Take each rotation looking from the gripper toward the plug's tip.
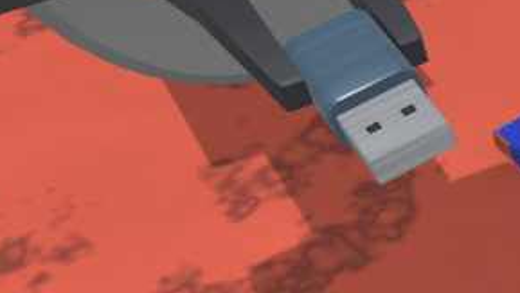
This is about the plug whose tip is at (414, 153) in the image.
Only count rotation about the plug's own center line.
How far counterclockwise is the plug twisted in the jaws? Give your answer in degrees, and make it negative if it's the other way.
-7
